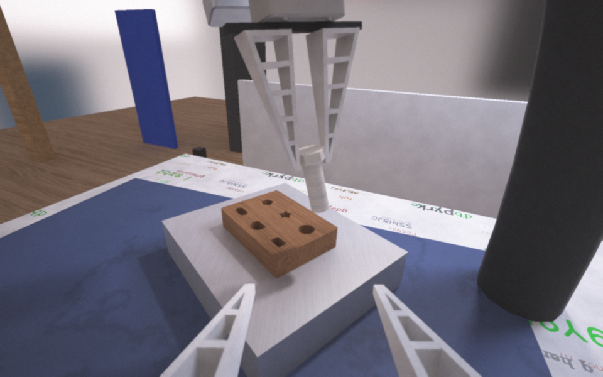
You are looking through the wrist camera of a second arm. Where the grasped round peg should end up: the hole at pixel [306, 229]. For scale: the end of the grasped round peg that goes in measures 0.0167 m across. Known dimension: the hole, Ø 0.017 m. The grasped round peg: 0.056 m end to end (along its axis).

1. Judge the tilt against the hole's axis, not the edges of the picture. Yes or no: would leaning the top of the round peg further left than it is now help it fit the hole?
no

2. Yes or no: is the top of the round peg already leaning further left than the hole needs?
yes

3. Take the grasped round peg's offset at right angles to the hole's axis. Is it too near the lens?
Yes

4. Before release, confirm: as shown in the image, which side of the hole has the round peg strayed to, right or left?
Right

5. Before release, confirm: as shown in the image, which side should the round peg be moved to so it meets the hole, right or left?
Left

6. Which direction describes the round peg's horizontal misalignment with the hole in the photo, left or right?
Right
